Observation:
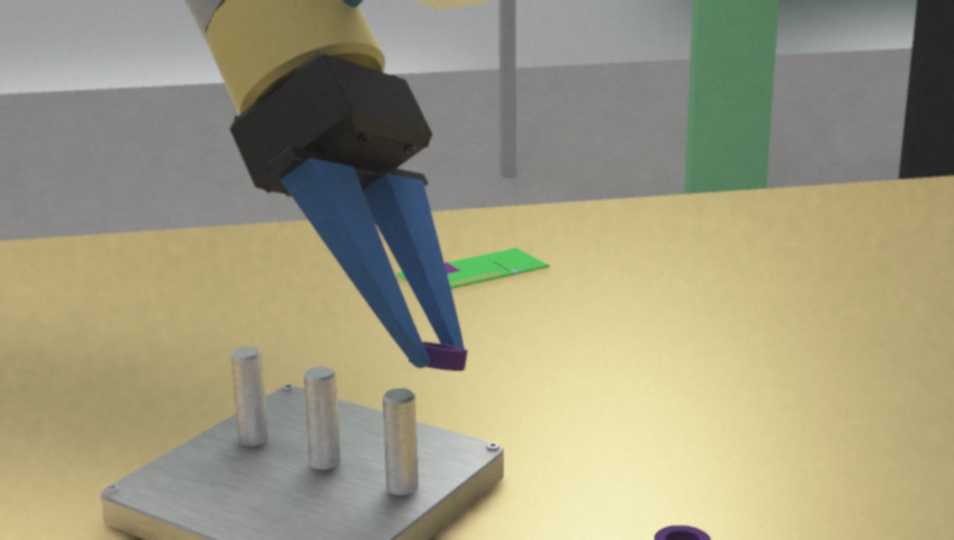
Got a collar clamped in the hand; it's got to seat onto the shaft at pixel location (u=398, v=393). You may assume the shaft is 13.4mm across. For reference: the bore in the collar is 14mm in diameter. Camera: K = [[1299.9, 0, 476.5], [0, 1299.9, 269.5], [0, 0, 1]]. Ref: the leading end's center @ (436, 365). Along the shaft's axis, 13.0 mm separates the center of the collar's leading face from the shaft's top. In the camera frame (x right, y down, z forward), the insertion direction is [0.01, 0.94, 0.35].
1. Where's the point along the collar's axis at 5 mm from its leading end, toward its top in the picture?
(438, 353)
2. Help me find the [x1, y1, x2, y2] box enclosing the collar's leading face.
[408, 360, 464, 371]
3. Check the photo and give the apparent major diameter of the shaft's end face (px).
28
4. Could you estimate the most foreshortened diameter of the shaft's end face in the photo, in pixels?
12
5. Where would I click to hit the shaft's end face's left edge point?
(384, 394)
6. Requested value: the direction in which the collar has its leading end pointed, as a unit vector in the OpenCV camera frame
[-0.16, 0.99, 0.04]
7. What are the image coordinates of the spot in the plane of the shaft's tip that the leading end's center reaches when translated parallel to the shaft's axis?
(437, 395)
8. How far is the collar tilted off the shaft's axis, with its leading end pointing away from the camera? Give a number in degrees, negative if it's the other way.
-18
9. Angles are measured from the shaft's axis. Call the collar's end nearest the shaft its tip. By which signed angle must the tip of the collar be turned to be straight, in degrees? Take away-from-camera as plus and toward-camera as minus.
+18°
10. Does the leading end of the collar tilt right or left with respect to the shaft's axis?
Left
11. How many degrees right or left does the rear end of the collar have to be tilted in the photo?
11° left.
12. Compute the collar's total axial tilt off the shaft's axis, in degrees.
21
